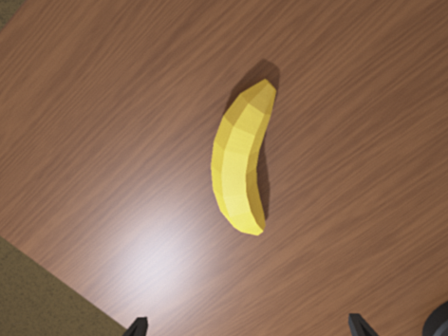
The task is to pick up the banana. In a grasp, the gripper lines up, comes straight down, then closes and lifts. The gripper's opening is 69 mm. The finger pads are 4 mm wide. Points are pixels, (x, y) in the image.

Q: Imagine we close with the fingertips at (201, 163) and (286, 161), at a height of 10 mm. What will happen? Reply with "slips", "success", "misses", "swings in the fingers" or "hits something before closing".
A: success
